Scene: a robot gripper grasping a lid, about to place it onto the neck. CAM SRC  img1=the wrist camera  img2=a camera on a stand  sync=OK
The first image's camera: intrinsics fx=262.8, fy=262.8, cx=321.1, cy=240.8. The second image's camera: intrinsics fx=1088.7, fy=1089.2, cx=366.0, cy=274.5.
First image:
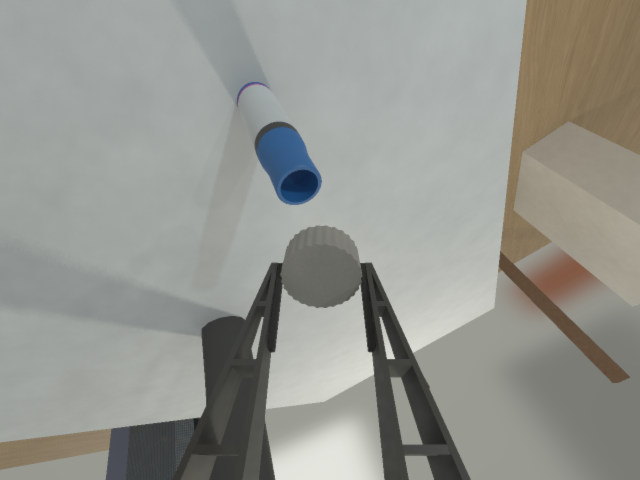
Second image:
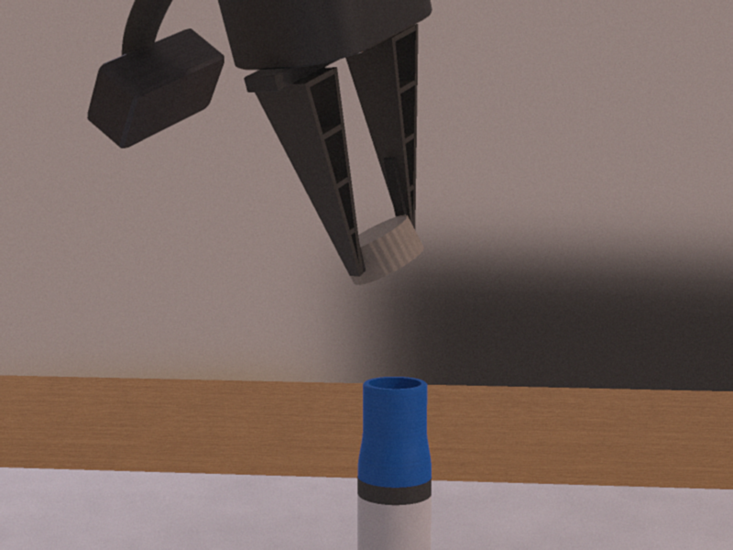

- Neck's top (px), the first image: (299, 186)
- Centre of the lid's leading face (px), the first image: (321, 257)
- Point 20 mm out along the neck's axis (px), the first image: (311, 209)
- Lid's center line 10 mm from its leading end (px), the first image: (321, 271)
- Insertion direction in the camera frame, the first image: [-0.35, -0.72, 0.60]
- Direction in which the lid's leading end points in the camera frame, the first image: [0.02, -0.52, 0.86]
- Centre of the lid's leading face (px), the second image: (388, 265)
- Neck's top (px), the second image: (395, 383)
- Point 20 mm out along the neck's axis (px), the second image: (395, 336)
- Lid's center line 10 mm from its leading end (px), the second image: (377, 244)
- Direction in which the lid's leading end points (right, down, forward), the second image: [0.46, 0.86, 0.20]
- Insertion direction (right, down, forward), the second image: [0.00, 0.99, 0.12]
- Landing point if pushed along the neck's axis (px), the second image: (388, 385)
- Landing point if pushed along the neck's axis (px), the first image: (290, 189)

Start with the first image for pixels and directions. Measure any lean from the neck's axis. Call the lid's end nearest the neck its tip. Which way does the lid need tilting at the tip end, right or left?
Left

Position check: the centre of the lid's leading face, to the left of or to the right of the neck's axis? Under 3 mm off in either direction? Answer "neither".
Left

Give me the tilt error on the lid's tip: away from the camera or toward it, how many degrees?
Away from the camera, 25°

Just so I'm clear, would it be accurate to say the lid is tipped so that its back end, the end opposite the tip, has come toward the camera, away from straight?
Yes

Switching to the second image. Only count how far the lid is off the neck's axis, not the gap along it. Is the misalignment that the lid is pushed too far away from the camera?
No

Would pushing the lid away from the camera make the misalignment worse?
No
